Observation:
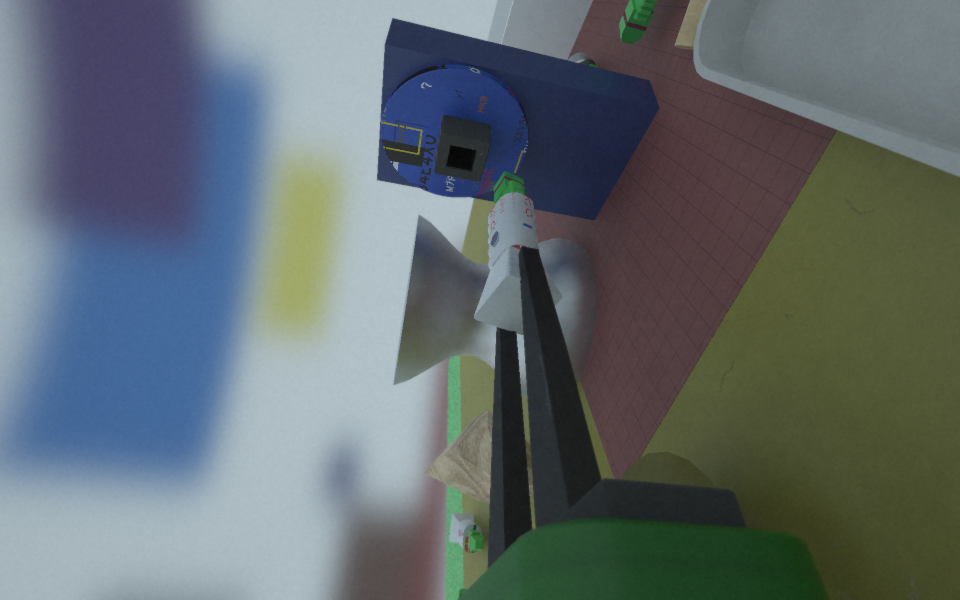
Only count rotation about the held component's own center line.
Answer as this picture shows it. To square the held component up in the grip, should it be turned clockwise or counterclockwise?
Counterclockwise
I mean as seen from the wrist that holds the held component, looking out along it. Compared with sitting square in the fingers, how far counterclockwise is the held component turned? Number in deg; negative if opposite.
-15
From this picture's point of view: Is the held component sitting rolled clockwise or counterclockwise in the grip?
Clockwise
